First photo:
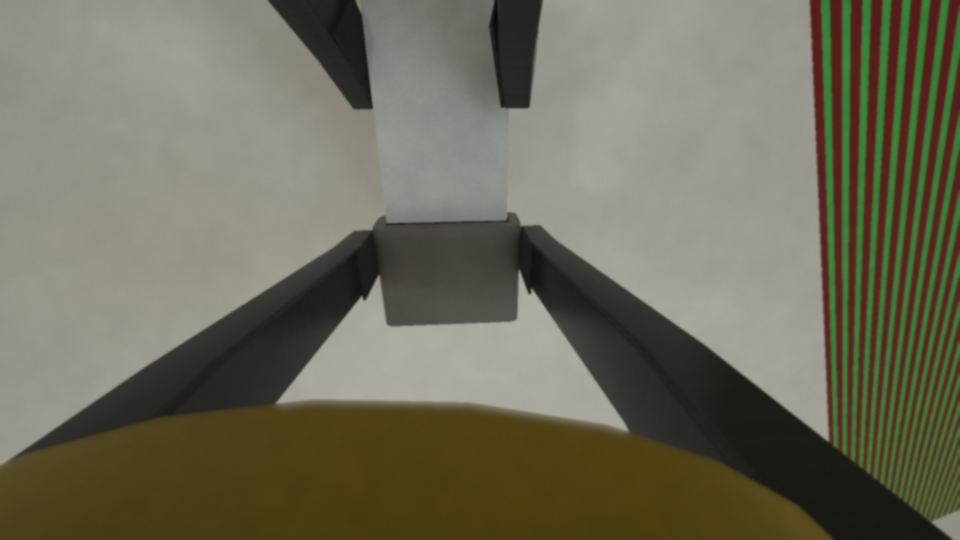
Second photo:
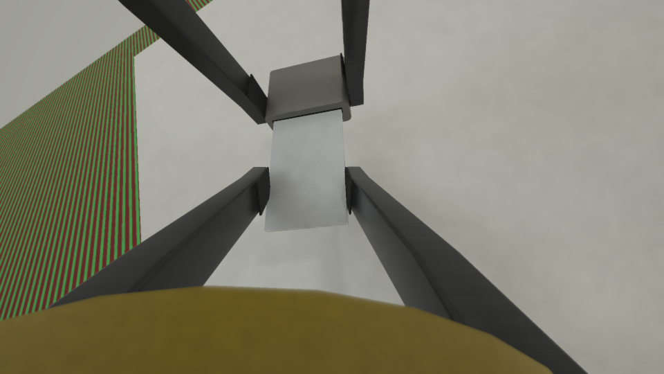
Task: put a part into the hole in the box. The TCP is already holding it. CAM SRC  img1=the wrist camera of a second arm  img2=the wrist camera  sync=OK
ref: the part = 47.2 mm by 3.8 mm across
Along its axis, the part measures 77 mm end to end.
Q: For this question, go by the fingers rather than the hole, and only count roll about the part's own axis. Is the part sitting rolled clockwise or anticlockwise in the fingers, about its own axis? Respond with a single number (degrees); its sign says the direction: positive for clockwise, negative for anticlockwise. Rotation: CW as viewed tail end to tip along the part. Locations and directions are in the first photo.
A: -16

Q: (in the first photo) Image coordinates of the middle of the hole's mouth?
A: [448, 221]

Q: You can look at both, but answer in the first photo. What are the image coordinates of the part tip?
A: [447, 220]

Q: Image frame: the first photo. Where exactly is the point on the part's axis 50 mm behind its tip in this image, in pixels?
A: [440, 80]

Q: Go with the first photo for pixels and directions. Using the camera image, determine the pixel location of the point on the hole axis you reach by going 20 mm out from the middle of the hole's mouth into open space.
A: [445, 170]

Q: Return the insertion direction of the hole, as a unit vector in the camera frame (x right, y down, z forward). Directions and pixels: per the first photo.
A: [0.01, 0.91, 0.41]

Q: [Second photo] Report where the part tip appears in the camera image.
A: [307, 117]

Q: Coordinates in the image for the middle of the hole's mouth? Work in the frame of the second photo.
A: [307, 117]

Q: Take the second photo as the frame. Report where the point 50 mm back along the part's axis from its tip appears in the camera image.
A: [306, 183]

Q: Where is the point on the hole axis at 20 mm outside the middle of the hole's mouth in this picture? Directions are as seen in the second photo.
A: [306, 141]

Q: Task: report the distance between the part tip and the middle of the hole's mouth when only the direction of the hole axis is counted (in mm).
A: 0 mm

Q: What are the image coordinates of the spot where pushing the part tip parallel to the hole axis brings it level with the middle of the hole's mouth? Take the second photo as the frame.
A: [307, 116]

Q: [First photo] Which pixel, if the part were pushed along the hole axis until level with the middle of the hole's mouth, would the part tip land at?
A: [447, 221]

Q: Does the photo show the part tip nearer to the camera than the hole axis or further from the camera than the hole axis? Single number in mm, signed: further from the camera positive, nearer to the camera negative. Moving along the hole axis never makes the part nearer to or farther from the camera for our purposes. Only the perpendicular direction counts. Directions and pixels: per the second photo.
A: 0
